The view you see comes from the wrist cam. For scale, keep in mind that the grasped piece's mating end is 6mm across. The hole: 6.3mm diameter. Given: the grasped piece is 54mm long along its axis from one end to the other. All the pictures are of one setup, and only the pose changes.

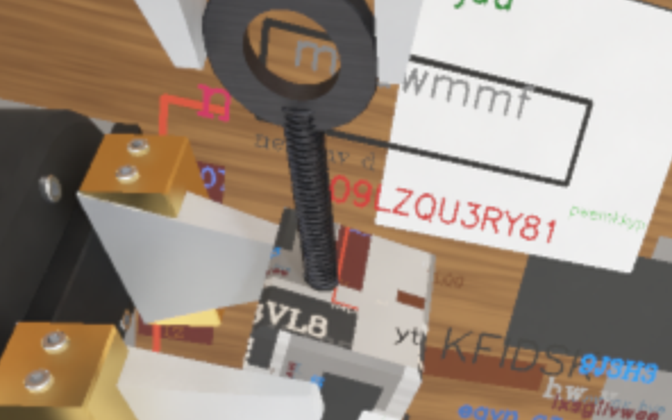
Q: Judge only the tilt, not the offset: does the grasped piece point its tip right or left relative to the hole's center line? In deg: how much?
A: 16° right
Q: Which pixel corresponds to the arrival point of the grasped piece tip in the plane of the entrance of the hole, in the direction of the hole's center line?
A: [319, 286]

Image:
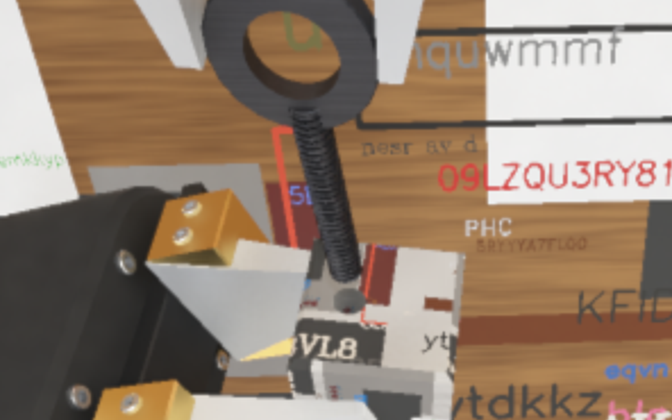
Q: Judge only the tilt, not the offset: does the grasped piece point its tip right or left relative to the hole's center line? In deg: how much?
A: 5° right
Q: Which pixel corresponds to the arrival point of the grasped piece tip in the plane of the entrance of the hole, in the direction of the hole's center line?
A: [350, 308]

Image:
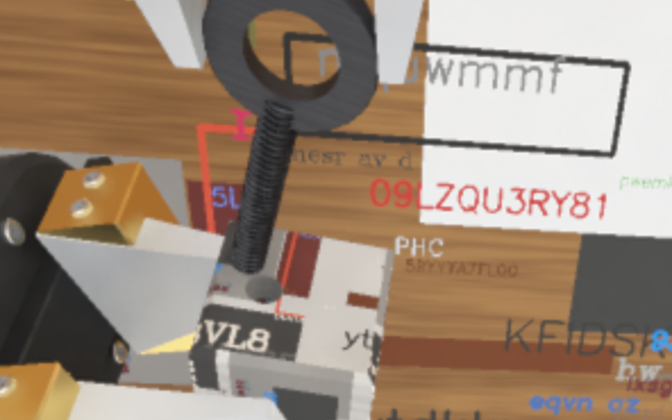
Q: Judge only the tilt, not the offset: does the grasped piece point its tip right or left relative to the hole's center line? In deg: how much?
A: 11° left
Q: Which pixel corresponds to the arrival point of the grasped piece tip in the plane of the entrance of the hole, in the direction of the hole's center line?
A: [247, 266]

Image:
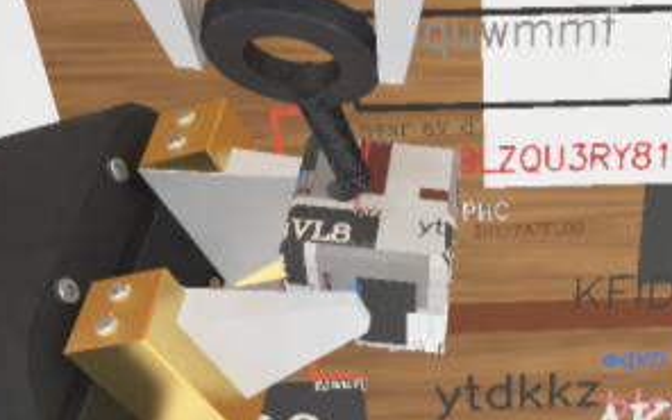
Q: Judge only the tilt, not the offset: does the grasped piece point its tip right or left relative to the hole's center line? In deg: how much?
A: 10° right
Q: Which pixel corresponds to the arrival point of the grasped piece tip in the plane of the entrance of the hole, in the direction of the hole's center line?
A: [356, 193]

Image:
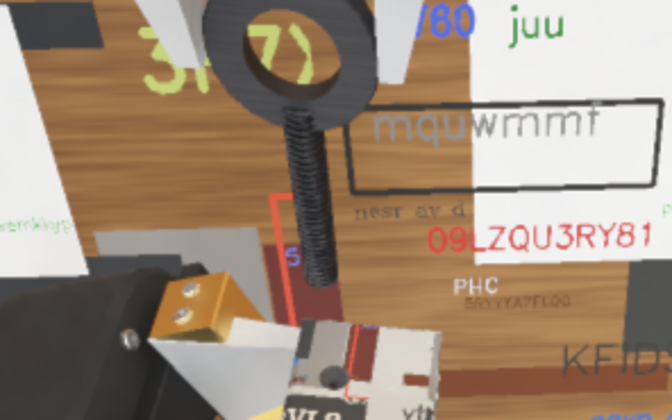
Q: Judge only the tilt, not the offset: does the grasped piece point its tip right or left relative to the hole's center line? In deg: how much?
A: 0°
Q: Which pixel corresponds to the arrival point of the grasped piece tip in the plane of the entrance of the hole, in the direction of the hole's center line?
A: [334, 377]

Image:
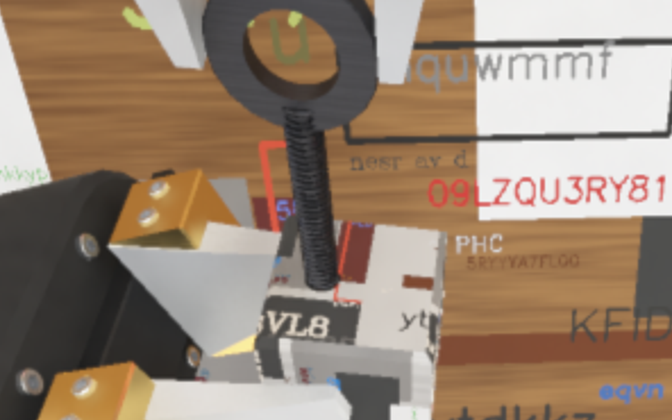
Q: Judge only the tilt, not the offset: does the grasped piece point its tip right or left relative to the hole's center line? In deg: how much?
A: 0°
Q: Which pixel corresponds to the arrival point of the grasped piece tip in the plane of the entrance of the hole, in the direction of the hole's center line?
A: [322, 277]

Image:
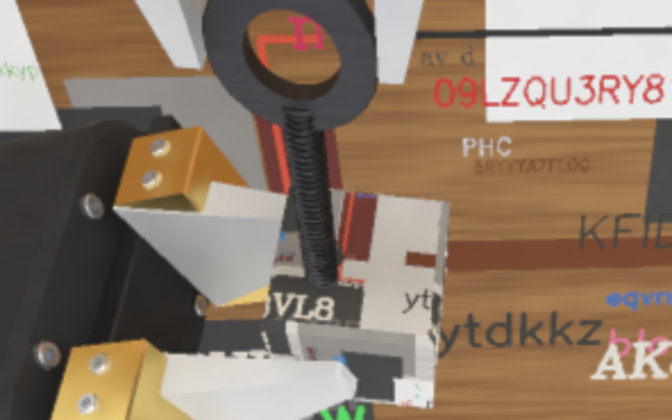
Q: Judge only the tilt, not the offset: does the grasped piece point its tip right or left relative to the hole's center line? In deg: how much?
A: 2° left
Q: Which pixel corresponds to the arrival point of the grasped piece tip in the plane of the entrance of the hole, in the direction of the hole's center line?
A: [322, 279]

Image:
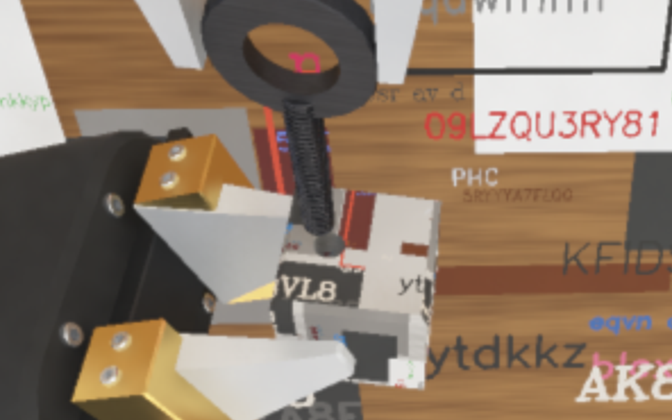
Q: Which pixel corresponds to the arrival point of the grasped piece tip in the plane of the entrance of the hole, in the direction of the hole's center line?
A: [324, 267]
